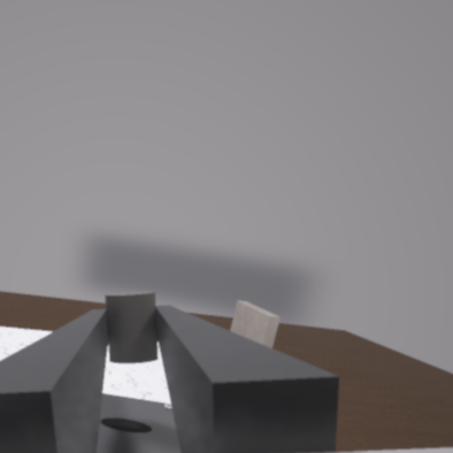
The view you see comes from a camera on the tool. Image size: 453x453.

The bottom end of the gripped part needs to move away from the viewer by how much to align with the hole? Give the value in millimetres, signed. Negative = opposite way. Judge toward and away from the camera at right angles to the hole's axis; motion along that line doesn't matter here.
-12.0
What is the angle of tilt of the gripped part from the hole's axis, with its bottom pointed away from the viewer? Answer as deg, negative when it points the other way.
-1
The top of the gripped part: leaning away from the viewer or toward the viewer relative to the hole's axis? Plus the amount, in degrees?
1° away
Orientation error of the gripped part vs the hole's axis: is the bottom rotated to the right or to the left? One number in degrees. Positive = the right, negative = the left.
12
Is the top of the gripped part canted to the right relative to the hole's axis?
no
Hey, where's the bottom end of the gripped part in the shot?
(133, 360)
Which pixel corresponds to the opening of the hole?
(126, 425)
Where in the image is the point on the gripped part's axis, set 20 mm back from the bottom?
(131, 320)
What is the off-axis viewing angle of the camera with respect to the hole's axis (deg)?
59
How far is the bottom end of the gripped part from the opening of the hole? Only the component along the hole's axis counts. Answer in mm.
27.9 mm
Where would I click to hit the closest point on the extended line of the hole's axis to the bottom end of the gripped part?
(135, 370)
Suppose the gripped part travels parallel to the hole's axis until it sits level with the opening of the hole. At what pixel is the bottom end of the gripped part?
(125, 411)
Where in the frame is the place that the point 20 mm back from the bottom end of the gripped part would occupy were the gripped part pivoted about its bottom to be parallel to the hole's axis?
(140, 320)
